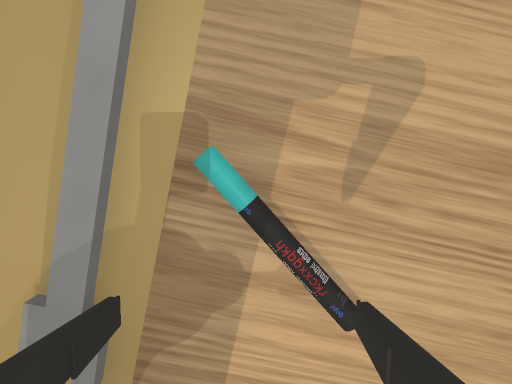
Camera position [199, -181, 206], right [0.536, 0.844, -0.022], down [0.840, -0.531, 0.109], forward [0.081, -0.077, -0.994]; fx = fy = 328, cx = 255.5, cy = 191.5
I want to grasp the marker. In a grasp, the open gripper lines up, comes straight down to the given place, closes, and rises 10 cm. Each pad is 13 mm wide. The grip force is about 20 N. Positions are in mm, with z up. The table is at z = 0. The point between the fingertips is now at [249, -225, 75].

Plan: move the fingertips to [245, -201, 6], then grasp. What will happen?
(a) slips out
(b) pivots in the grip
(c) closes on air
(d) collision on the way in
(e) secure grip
e

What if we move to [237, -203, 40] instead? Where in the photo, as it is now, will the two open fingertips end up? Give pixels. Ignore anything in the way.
[170, 239] and [361, 242]

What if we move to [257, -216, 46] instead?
[168, 287] and [363, 291]

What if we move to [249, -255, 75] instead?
[65, 344] and [295, 350]
